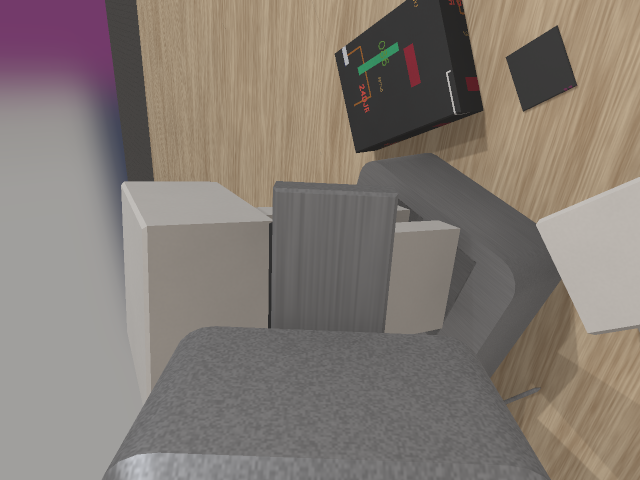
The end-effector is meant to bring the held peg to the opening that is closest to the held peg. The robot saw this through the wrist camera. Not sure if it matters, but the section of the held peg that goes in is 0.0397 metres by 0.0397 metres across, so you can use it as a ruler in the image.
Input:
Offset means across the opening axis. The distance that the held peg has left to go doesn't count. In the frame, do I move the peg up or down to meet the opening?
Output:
down
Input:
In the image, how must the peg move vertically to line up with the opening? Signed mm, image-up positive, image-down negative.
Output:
-2 mm
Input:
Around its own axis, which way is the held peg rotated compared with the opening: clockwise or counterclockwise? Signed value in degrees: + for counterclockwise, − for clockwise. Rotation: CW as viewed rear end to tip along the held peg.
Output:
21.1
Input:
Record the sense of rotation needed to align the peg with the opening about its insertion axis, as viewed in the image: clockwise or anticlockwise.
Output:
clockwise
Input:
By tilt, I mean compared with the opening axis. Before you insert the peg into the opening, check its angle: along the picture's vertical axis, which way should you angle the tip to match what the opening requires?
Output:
Up
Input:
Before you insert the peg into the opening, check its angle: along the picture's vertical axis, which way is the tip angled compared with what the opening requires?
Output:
Down
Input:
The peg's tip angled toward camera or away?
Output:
toward
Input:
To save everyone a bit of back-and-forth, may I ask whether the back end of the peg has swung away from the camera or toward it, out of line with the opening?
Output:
Away
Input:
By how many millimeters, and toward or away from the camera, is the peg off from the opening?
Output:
9 mm toward the camera.
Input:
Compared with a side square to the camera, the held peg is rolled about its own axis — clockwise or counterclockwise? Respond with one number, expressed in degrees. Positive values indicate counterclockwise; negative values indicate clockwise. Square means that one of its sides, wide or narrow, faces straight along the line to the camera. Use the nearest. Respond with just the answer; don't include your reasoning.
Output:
-23.5
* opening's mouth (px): [413, 269]
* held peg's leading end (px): [416, 262]
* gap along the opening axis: 5 mm
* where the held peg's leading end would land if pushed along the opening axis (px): [425, 259]
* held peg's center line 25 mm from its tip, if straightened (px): [370, 278]
